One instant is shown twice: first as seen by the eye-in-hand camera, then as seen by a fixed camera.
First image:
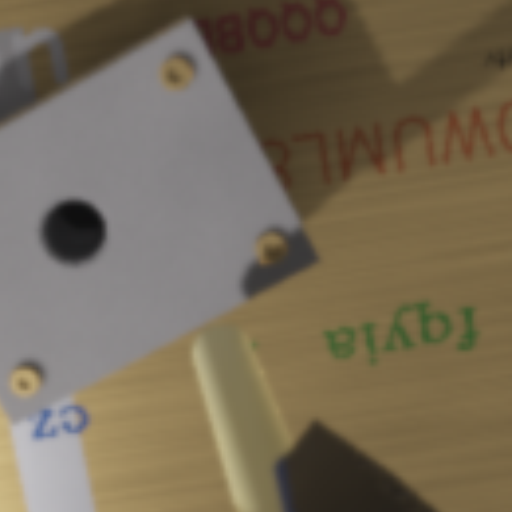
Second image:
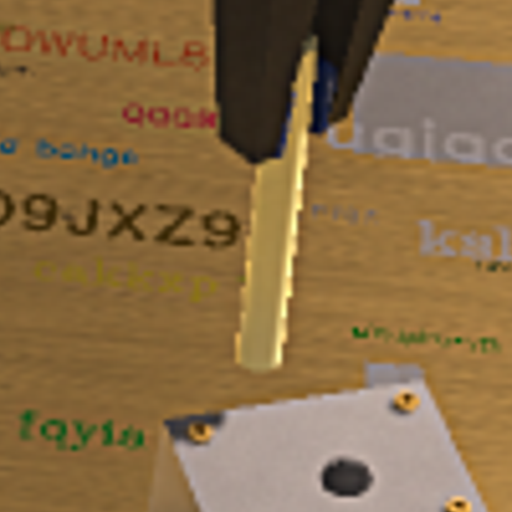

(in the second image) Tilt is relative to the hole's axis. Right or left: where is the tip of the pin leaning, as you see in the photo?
right

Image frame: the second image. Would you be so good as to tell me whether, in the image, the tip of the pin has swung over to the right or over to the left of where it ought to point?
It has swung 4° over to the right.

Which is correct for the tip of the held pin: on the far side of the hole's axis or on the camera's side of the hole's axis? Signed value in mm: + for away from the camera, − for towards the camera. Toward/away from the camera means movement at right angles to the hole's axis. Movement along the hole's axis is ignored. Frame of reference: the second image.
15.6

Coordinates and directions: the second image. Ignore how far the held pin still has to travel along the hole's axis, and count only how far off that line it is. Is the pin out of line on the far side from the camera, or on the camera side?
On the far side from the camera, 15.6 mm.

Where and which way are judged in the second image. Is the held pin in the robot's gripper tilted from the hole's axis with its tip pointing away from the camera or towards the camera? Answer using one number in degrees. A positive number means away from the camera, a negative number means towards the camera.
-3

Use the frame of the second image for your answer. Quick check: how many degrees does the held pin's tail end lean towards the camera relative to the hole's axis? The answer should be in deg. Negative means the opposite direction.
-3
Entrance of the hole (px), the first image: (74, 231)
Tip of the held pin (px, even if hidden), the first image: (221, 349)
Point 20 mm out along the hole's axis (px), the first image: (64, 260)
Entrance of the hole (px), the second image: (344, 477)
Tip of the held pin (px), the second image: (258, 361)
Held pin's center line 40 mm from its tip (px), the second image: (277, 191)
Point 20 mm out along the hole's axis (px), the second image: (363, 402)
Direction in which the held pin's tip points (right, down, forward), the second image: [0.06, 0.66, 0.74]
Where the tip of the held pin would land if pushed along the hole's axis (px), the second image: (250, 399)
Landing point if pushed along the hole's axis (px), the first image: (218, 330)

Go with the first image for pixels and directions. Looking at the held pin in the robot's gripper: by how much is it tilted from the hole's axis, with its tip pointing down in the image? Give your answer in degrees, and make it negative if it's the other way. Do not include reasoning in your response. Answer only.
-3

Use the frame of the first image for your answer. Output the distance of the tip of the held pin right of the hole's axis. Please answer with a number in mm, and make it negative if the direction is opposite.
21.2

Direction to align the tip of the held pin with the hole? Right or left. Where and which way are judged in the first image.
Left
